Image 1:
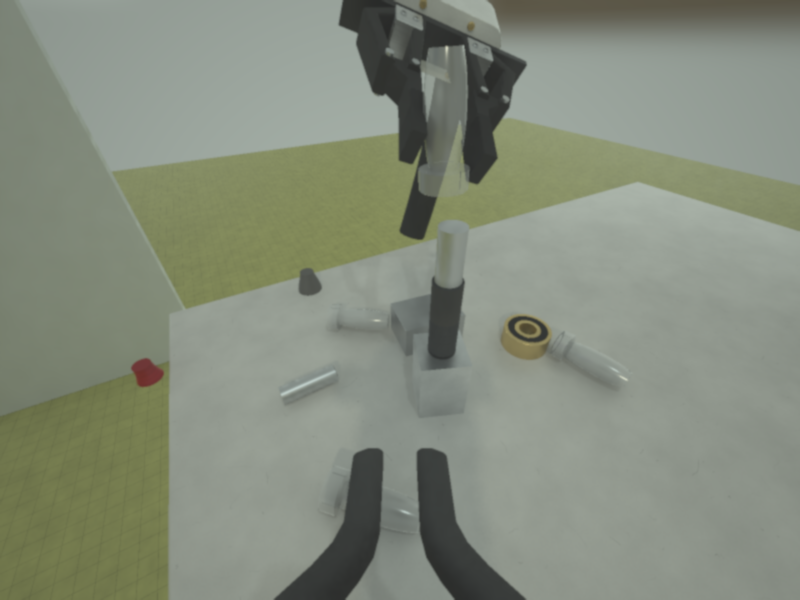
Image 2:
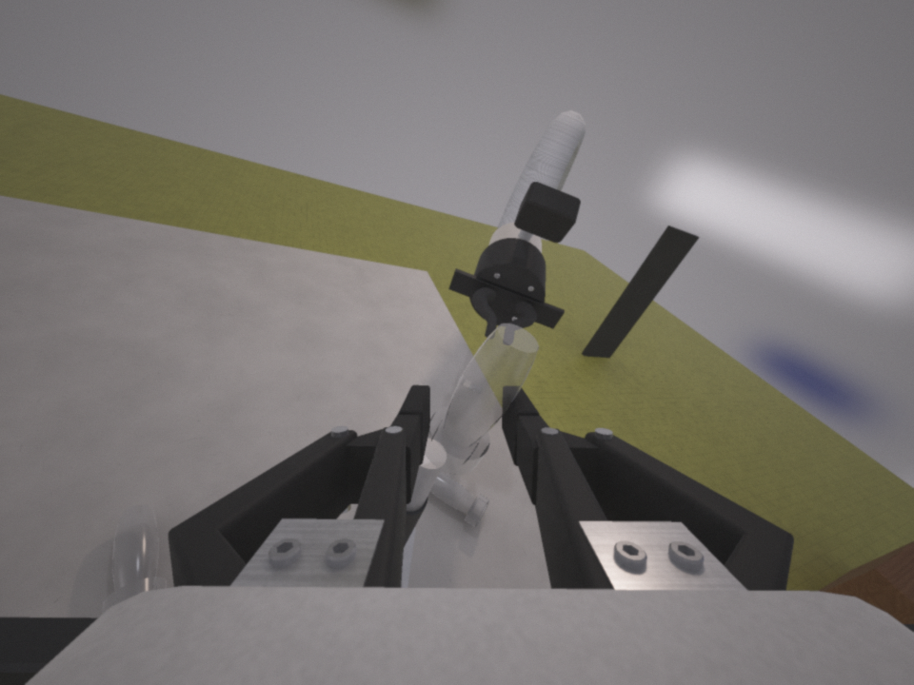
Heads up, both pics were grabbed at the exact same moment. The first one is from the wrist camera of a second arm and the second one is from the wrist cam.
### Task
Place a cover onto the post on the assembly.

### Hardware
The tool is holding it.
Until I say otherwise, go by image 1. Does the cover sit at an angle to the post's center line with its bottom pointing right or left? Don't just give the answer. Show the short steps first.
Bottom at (443, 188)
50 mm back along its center line: (445, 84)
If it were straight, that would be at (450, 84)
The difference has a component of 5.3 px left
At about 2.11 px/mm, that's 5.3 / 2.11 = 2.5 mm
Its tail end leans asin(2.5 / 50) = 3° that way, so its bottom points right
Final answer: right
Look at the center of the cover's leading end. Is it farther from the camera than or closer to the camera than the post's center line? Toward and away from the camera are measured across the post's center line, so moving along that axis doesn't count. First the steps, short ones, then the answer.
Image 1: bottom at (443, 188), post at (453, 226)
Image 2: bottom at (451, 446), post at (429, 453)
Let g be the gap along the axis, d the offset away from image 1's camera, and s the offset to the right in image 1
s ≈ -7.7 mm
In image 1 it looks 20.6 mm out along the axis: 0.9 g + 0.43 d + 0.01 s = 20.6
In image 2 it looks 6.6 mm out along the axis: 0.65 g - 0.76 d + 0.01 s = 6.6
Solving: g = 19.3 mm, d = 7.7 mm
Final answer: farther
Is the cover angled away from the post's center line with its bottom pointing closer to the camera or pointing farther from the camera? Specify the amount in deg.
1° closer
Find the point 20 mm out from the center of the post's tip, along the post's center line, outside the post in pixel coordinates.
(456, 192)
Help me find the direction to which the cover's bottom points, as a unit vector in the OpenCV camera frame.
[0.06, 0.80, 0.60]
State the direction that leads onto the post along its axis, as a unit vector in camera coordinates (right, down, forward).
[0.01, 0.78, 0.62]
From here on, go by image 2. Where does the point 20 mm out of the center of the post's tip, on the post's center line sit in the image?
(441, 426)
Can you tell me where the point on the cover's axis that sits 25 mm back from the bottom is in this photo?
(473, 410)
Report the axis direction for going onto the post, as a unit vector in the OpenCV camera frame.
[-0.33, 0.78, 0.52]
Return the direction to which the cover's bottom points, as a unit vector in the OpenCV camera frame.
[-0.37, 0.75, 0.55]
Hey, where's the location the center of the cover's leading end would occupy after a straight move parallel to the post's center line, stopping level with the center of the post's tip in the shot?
(438, 471)
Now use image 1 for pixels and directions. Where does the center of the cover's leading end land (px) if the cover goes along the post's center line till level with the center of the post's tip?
(441, 220)
